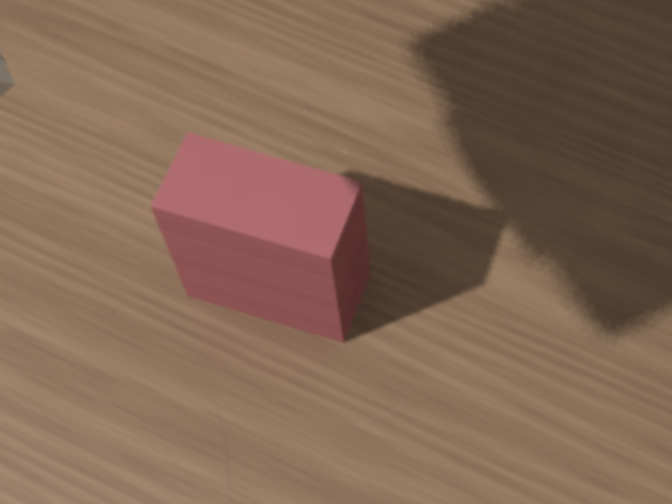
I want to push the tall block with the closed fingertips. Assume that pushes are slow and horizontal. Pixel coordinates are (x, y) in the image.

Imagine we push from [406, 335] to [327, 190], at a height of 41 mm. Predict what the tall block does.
It slides, and turns counterclockwise by about 50° (seen from above).
